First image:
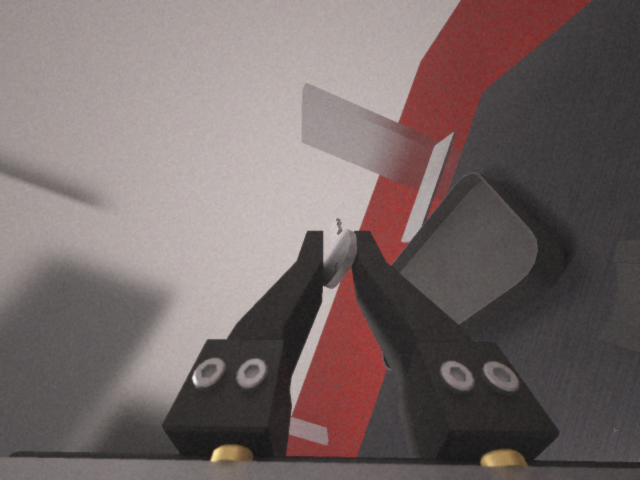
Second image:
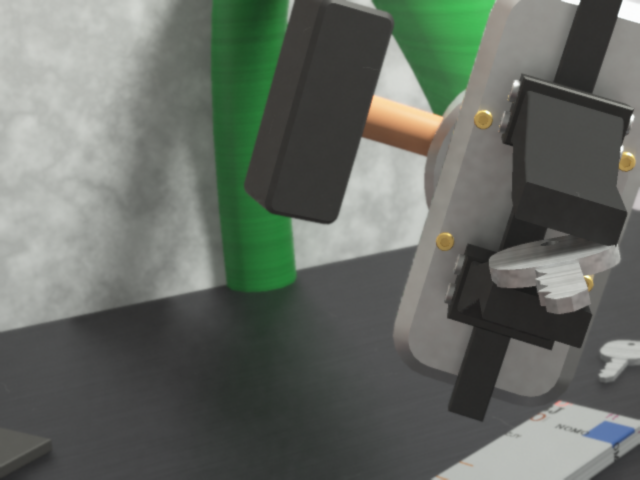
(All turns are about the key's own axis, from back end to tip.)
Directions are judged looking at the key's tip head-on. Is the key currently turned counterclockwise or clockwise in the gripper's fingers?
counterclockwise

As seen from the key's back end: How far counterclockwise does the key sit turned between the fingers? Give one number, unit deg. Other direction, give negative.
-29
